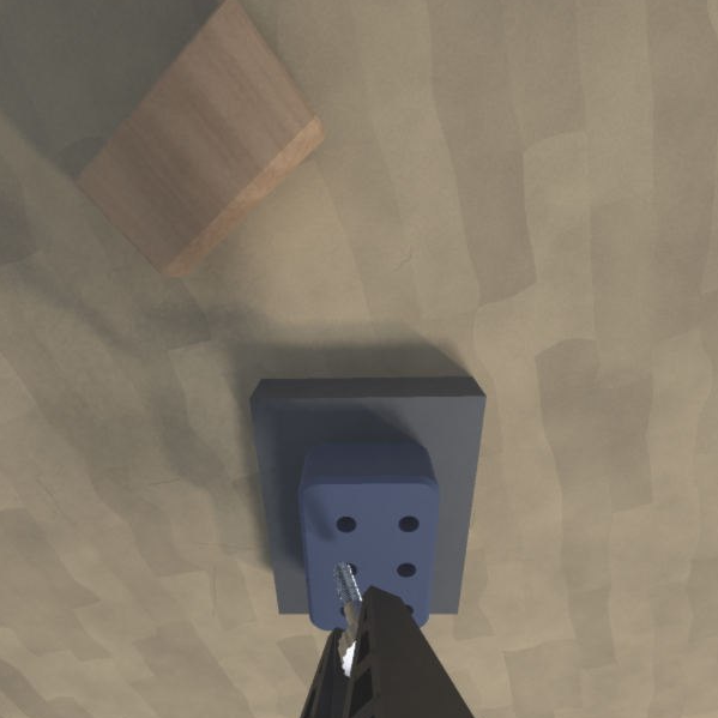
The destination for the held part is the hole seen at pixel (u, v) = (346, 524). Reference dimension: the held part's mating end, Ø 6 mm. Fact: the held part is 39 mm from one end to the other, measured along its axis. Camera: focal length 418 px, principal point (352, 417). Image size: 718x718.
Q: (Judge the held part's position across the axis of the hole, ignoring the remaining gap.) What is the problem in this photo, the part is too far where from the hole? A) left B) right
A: A
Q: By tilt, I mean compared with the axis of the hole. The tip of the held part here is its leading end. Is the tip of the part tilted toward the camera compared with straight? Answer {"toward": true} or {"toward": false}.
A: {"toward": false}
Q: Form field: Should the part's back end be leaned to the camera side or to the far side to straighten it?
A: The back end should be leaned 13° to the far side.
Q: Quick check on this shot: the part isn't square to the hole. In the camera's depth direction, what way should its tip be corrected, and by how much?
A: Toward the camera, 13°
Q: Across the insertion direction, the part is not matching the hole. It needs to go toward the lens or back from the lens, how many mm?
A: Toward the lens, 12 mm.
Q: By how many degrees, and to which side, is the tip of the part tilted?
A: 12° to the left
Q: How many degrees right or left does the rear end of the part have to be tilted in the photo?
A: 12° left.
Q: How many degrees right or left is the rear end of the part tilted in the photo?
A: 12° right.
